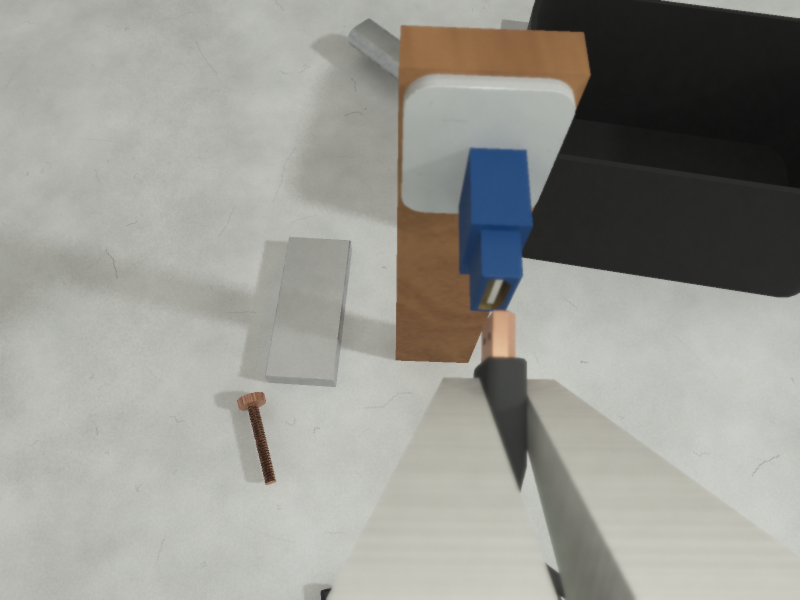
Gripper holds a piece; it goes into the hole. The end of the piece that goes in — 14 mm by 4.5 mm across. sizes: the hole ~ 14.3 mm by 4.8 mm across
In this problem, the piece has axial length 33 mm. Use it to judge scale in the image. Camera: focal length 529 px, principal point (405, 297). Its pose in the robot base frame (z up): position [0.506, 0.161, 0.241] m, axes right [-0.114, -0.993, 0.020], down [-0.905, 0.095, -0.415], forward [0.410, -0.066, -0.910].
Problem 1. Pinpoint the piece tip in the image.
(498, 318)

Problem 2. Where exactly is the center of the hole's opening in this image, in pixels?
(494, 295)

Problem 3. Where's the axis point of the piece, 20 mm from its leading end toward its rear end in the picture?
(497, 422)

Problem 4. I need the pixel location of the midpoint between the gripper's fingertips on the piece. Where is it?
(496, 388)

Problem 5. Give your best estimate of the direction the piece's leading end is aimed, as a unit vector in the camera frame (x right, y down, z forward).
[0.06, -0.97, 0.25]

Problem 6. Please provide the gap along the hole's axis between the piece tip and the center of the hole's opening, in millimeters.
5.3 mm

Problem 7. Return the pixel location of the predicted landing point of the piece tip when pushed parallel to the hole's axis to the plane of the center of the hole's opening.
(497, 293)

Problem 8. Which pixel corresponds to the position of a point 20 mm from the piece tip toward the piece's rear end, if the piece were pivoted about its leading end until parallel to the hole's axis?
(503, 420)

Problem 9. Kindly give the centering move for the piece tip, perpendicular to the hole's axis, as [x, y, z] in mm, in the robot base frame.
[0.1, 0.4, -1.0]

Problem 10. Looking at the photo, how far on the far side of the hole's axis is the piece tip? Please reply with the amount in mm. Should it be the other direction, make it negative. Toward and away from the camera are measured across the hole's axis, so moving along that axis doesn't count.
-0.9

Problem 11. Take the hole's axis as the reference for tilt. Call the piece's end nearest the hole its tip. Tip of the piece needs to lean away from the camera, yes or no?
Yes

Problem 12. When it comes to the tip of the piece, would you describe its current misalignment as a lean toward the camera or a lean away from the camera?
Toward

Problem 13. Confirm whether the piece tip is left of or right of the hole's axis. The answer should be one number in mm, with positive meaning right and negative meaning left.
0.6

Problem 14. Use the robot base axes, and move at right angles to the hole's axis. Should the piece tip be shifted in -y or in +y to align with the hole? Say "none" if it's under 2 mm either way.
none

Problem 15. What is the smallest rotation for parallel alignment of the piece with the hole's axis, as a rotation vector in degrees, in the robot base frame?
[1, 10, 1]

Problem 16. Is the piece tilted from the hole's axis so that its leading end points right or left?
right

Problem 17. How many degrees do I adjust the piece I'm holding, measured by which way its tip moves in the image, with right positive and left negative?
-3°

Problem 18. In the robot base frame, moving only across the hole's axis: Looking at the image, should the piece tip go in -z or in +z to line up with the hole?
-z
